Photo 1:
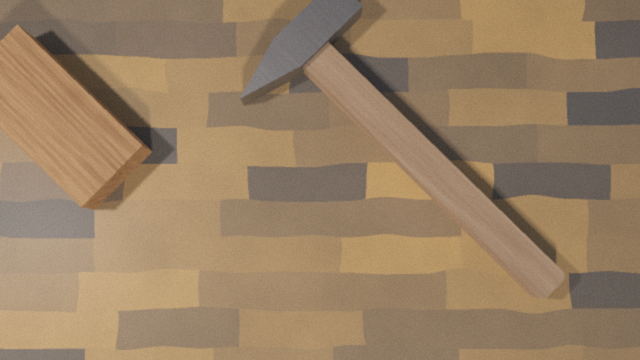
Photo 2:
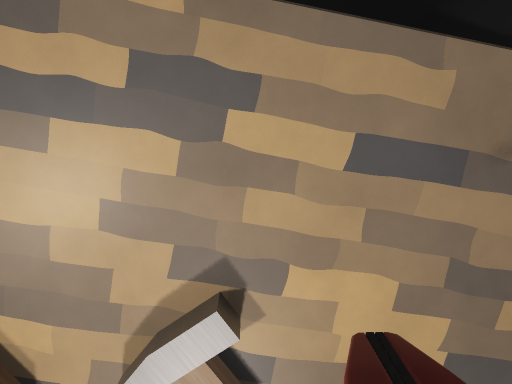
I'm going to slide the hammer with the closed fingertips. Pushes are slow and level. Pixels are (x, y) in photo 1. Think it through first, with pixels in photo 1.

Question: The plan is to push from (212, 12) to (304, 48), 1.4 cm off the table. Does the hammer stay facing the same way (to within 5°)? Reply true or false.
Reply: Center of mass: (321, 56)
The line of the push goes through the center of mass.
That leaves almost no lever to turn it.
Answer: true
